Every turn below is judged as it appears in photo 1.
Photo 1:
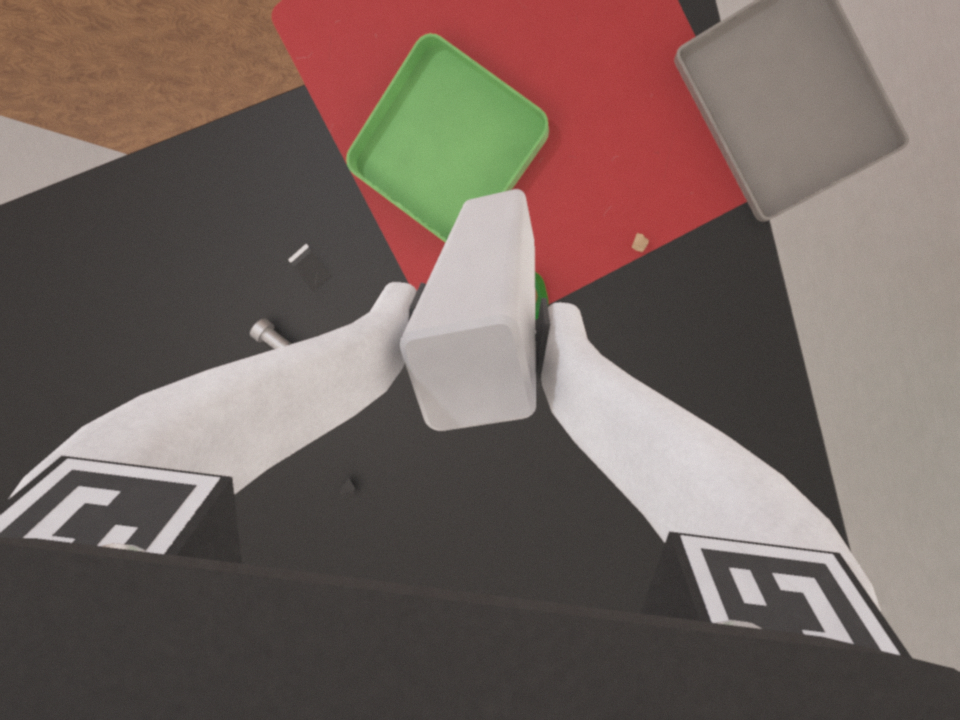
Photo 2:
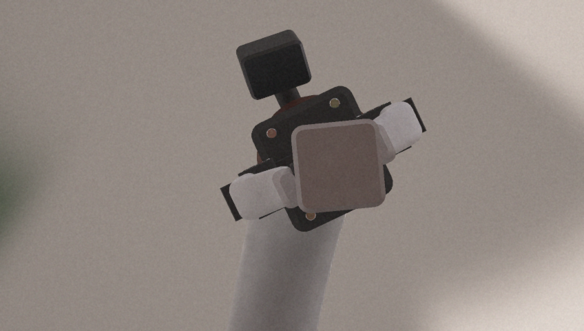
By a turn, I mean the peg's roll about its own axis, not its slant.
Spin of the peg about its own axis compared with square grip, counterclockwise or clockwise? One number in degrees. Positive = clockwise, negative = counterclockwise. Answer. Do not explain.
-20
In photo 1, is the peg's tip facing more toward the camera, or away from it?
Away
